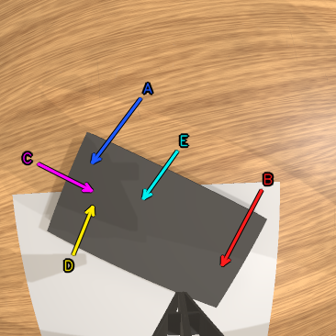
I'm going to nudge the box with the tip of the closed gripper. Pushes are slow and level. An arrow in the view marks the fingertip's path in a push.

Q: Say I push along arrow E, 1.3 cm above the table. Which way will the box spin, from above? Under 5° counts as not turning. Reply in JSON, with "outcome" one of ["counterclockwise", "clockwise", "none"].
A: {"outcome": "counterclockwise"}

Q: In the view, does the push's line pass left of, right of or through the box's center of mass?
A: Left of it

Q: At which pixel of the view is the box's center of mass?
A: (155, 223)

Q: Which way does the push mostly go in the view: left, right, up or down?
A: down
